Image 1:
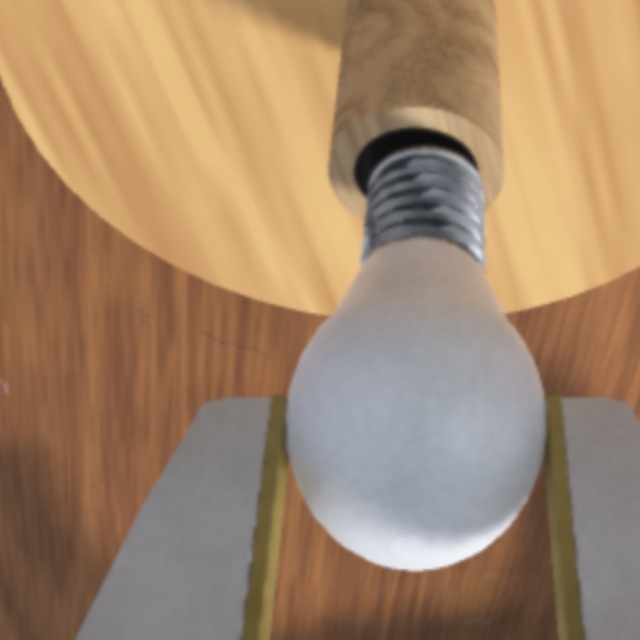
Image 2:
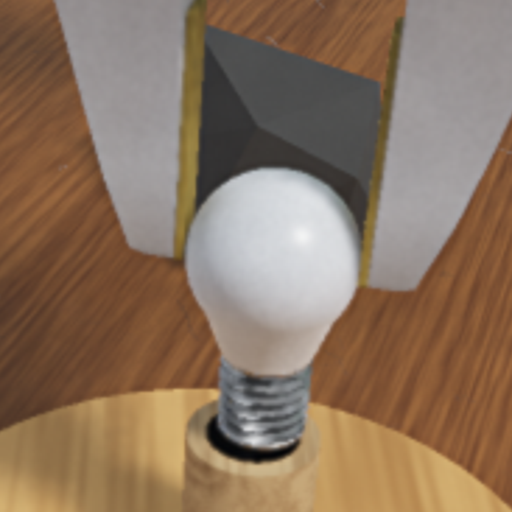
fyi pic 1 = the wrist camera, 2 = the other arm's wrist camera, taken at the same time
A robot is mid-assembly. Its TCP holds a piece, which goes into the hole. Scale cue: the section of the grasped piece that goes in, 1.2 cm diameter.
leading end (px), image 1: (426, 186)
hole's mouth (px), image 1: (416, 173)
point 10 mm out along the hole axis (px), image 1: (413, 252)
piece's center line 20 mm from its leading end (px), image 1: (418, 359)
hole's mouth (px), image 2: (253, 433)
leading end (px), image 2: (261, 424)
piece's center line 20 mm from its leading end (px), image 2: (270, 295)
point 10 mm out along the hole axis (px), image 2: (258, 372)
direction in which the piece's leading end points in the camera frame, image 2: [-0.01, 0.84, 0.55]
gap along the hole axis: 2 mm
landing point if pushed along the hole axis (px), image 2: (261, 435)
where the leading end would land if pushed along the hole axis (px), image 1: (426, 173)
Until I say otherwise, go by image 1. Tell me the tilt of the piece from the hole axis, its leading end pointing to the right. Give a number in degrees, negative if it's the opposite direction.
+1
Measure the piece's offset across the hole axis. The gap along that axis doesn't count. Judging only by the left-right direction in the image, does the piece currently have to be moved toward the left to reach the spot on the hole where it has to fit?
Yes
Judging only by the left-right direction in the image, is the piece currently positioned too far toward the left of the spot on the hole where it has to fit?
No
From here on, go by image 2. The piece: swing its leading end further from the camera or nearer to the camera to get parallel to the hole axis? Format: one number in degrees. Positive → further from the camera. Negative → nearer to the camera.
0
